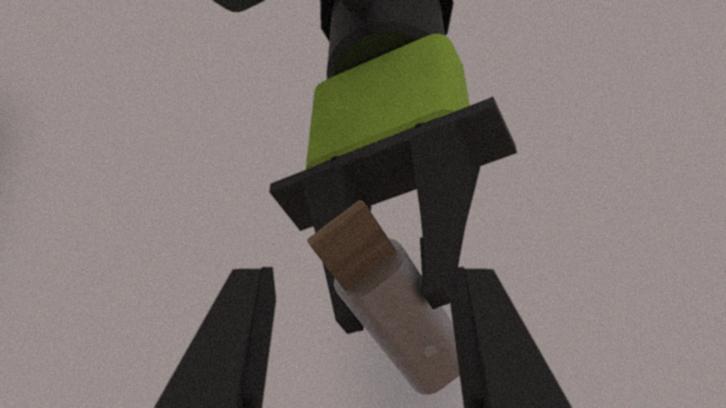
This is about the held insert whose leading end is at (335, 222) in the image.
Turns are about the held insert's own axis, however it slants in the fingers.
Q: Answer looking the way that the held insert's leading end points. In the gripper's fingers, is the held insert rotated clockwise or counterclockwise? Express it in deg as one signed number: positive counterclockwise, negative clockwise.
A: -28

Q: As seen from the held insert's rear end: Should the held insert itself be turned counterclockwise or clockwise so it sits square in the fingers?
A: counterclockwise

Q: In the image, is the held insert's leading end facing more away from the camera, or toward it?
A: toward

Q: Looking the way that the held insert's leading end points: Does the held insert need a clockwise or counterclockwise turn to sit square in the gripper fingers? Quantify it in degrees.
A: counterclockwise, 28°

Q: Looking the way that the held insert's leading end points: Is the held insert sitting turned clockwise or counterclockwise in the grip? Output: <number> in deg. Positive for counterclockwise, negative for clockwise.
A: -28
